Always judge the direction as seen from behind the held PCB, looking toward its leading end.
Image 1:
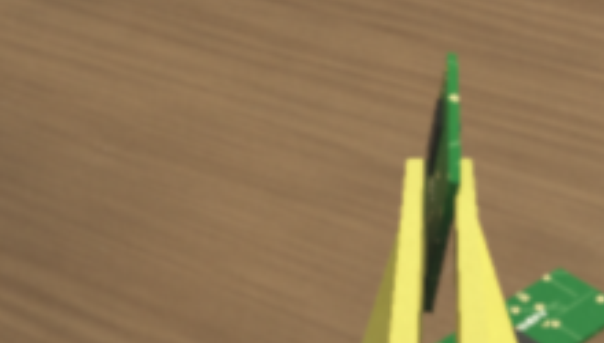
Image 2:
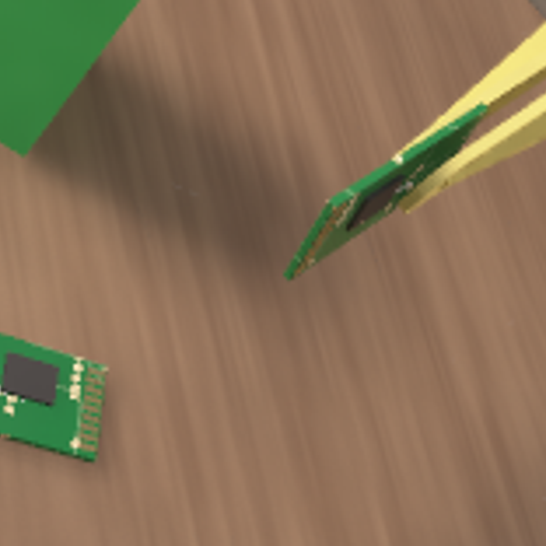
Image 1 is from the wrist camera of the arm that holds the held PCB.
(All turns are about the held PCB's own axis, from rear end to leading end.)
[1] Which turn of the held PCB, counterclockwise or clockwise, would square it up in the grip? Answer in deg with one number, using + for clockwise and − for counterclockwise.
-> -10.5
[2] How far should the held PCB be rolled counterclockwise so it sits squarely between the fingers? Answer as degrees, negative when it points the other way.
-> +10.5
